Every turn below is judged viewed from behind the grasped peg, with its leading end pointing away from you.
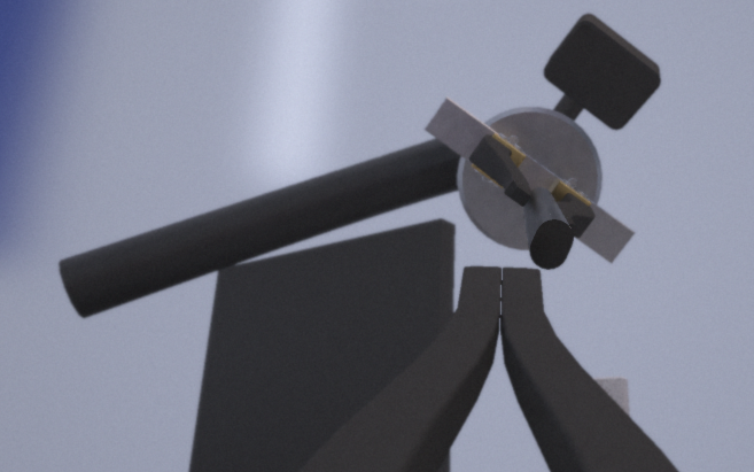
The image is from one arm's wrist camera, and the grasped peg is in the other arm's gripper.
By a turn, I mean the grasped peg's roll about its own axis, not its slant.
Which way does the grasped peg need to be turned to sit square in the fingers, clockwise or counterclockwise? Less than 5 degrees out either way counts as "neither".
counterclockwise
